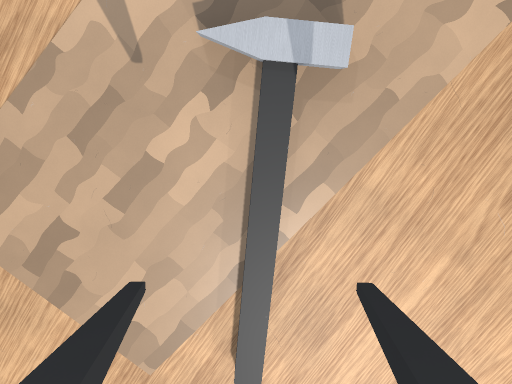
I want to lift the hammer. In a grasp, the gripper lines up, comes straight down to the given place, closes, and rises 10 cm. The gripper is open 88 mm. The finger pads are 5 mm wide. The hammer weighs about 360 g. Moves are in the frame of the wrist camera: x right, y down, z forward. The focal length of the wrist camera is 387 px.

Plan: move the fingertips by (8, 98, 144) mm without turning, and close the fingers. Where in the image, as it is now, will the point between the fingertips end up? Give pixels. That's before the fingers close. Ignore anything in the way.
(264, 365)

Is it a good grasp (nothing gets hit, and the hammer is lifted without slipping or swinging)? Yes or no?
No

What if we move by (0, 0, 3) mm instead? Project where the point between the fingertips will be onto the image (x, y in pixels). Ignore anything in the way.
(251, 284)

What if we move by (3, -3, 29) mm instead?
(258, 264)

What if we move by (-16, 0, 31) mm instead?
(220, 270)

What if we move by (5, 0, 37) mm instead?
(262, 268)

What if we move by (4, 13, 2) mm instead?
(260, 316)

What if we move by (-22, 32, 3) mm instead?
(199, 359)

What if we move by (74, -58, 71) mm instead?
(375, 160)

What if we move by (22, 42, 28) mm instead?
(297, 358)
